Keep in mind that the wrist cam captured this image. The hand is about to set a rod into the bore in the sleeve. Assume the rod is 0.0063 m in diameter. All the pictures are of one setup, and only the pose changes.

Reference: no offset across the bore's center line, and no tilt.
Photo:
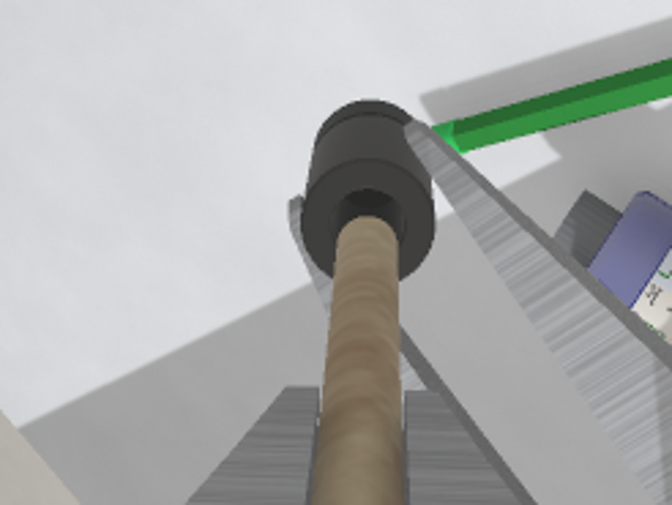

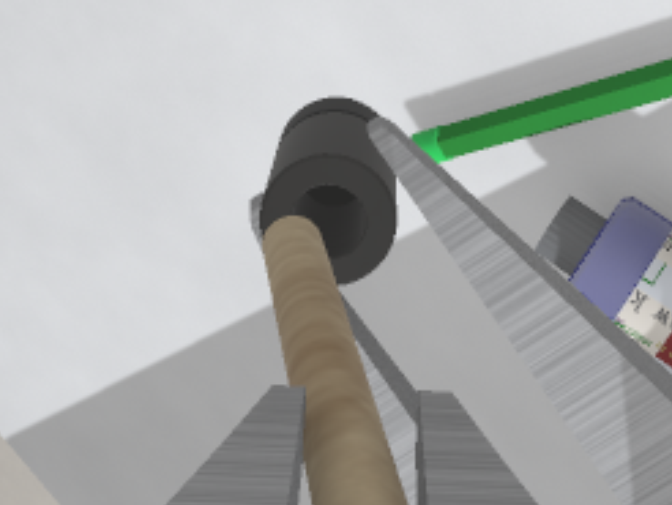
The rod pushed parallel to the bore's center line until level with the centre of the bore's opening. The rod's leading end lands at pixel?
(295, 230)
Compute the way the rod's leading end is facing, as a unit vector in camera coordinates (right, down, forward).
[-0.13, -0.16, 0.98]
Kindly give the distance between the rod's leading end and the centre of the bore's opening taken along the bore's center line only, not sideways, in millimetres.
5.4 mm

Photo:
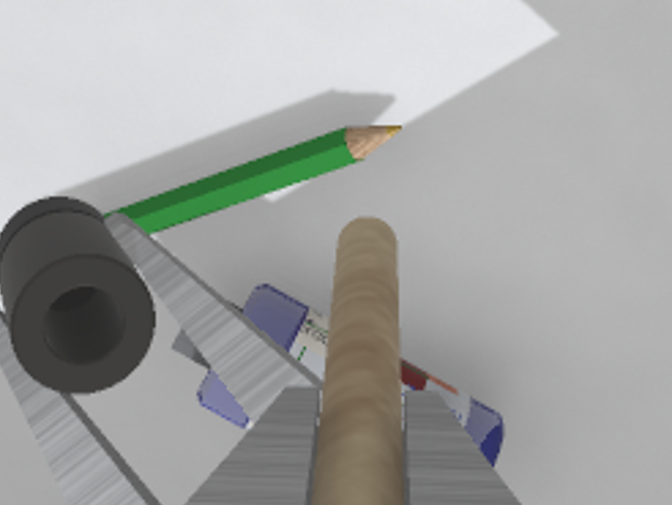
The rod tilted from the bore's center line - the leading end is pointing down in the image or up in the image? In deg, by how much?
up, 4°
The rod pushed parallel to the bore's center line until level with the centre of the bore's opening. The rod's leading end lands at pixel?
(353, 234)
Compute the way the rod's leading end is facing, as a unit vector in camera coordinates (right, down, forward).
[0.01, -0.16, 0.99]
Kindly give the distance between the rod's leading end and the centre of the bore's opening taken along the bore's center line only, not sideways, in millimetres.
5.3 mm

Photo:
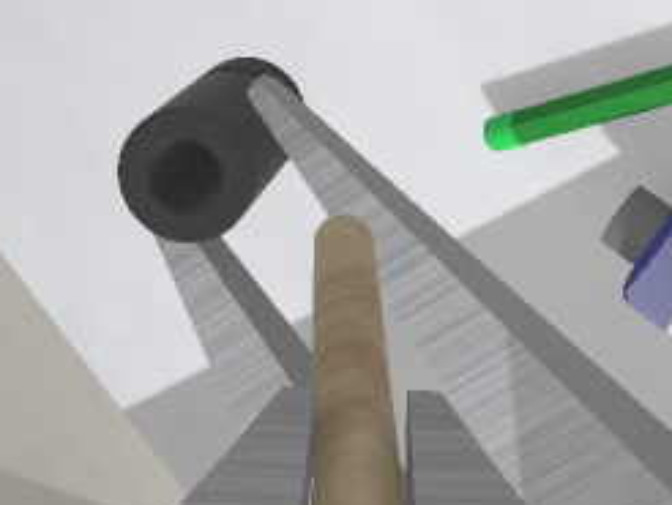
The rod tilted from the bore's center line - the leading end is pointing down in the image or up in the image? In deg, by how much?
up, 1°
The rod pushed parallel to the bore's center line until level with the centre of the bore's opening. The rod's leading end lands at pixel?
(344, 241)
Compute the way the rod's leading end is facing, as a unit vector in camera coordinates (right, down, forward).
[-0.03, -0.17, 0.99]
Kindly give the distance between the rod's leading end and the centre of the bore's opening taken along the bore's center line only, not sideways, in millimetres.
0.7 mm

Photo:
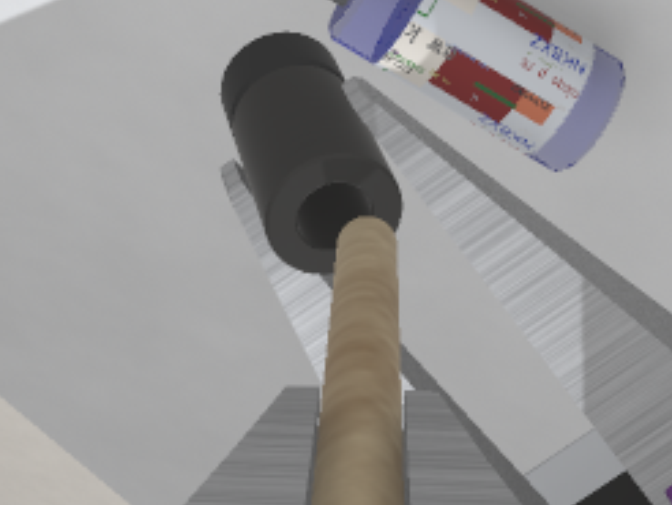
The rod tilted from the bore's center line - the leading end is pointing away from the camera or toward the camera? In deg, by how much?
away, 20°
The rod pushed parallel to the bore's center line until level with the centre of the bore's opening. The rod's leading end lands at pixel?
(361, 233)
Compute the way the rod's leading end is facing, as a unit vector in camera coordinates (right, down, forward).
[0.01, -0.16, 0.99]
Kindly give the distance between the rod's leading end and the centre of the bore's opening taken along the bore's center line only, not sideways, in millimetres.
2.4 mm

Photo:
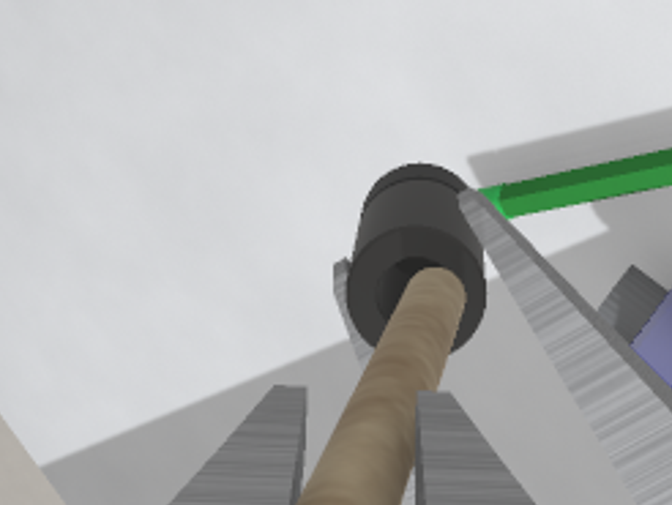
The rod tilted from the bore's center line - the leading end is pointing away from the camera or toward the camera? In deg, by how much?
away, 4°
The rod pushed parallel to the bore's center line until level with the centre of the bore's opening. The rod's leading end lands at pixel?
(435, 295)
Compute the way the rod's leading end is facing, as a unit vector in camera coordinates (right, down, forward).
[0.14, -0.05, 0.99]
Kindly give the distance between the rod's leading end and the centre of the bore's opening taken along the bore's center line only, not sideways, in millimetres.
0.5 mm

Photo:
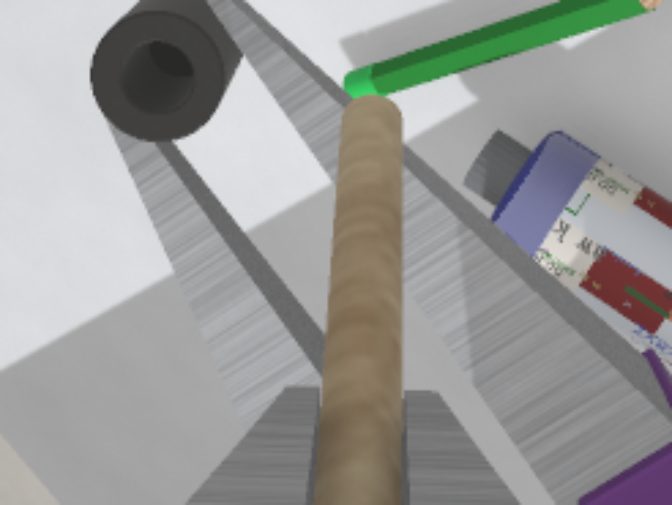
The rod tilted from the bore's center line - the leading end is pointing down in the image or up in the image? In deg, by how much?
up, 17°
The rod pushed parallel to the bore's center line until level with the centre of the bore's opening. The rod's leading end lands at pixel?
(372, 95)
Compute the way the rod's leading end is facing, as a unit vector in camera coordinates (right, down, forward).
[0.02, -0.44, 0.90]
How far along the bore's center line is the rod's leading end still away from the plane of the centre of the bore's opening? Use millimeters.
Hard to tell when looking along the axis: roughly 4 to 23 mm. A side view would settle it.
